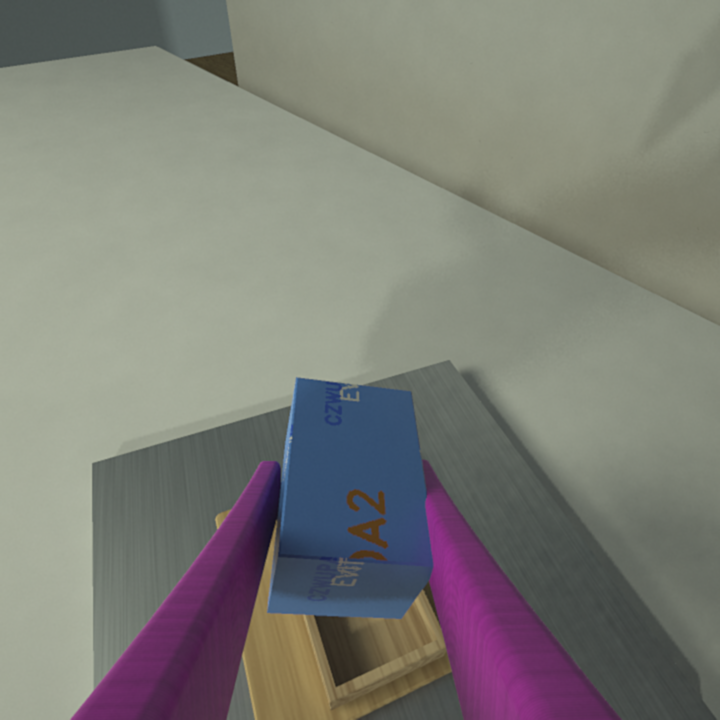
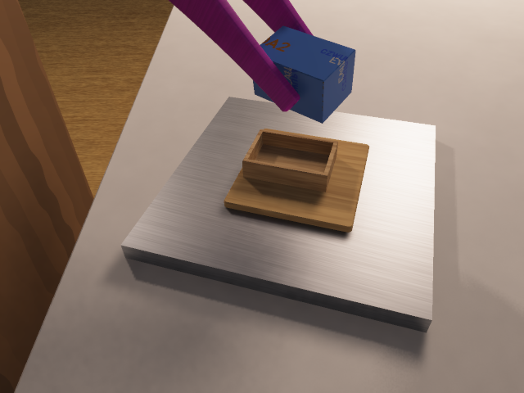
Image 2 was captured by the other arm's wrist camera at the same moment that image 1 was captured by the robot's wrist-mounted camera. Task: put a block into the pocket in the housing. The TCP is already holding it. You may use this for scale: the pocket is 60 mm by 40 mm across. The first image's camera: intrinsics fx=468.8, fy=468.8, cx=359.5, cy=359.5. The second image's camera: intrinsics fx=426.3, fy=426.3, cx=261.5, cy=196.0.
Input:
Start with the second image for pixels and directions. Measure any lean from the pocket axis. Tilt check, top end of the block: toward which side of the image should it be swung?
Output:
Right
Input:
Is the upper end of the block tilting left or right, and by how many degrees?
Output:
Left, 3 degrees
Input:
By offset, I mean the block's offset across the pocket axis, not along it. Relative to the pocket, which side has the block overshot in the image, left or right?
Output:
Right
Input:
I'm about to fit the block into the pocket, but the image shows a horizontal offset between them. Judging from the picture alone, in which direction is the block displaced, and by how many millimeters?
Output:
Right, 6.4 mm.
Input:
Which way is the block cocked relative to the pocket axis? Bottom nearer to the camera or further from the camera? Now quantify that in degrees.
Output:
further, 10°
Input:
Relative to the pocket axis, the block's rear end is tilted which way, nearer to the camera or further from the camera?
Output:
nearer
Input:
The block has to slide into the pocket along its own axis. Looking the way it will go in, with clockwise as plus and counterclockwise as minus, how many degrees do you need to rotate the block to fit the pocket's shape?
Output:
-21°
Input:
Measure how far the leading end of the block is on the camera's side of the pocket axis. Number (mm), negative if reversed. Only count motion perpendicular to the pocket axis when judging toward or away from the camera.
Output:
-5.0
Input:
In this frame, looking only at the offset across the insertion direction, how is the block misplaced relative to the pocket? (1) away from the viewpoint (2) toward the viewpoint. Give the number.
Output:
1
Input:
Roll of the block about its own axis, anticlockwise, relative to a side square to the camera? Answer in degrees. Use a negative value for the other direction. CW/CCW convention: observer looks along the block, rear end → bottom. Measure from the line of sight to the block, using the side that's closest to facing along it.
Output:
-35
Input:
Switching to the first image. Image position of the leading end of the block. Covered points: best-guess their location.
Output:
(336, 521)
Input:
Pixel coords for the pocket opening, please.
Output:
(357, 581)
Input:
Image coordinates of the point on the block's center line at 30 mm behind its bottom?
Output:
(353, 468)
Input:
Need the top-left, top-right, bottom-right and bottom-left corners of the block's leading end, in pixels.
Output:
(286, 444), (385, 454), (398, 617), (269, 611)
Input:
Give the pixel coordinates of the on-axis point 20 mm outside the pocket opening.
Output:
(358, 561)
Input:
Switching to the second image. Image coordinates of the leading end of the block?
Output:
(302, 93)
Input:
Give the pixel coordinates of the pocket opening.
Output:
(291, 150)
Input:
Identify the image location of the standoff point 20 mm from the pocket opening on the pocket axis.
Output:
(292, 129)
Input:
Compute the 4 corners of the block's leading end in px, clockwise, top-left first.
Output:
(255, 94), (285, 68), (350, 92), (322, 123)
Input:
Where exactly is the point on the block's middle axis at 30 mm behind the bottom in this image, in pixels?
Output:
(302, 58)
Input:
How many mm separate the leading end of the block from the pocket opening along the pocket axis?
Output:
47.4 mm
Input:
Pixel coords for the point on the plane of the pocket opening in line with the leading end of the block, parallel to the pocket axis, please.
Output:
(299, 147)
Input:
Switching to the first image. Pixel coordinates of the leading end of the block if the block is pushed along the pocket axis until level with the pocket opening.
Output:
(337, 574)
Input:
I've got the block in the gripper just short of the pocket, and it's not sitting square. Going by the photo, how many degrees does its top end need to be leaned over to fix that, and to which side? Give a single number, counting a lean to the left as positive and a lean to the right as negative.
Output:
10°
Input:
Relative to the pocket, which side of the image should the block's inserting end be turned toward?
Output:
Right
